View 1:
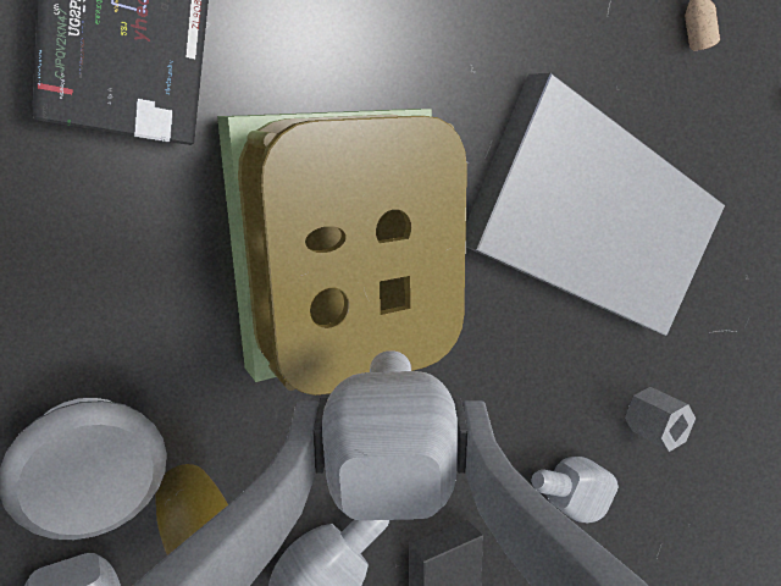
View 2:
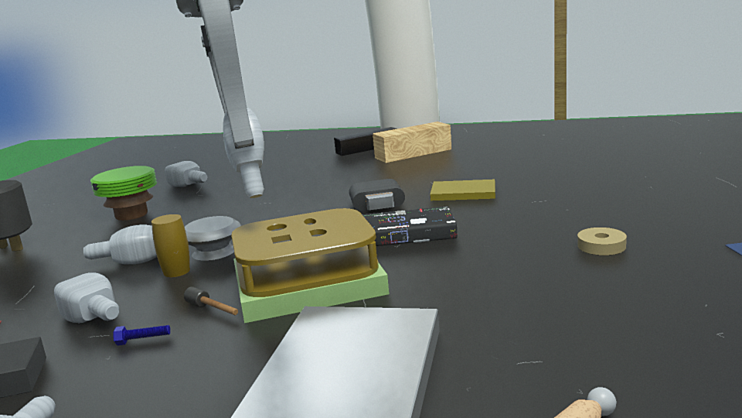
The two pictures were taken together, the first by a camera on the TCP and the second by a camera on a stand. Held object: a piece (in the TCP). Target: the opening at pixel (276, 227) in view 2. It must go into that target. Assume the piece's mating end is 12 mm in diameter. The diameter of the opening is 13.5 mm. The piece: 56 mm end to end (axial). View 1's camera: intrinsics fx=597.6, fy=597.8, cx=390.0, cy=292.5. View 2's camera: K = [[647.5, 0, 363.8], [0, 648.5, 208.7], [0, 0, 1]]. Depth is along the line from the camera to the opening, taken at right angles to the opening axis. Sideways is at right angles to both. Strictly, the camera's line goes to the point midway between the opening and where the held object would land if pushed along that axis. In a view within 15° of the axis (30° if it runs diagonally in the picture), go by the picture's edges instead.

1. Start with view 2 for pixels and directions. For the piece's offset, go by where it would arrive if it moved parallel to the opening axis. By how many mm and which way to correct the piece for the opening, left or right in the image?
10.5 mm right
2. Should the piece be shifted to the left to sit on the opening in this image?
No
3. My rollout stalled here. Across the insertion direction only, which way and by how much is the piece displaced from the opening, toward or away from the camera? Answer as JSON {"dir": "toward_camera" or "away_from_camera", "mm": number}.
{"dir": "toward_camera", "mm": 8.3}
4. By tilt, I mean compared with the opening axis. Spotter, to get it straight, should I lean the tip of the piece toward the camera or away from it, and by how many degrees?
Away from the camera, 29°
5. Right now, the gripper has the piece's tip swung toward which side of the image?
Right
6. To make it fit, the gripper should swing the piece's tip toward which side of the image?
Left
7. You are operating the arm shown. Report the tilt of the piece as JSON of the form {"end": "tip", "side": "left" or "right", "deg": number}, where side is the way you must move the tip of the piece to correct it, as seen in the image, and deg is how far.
{"end": "tip", "side": "left", "deg": 4}
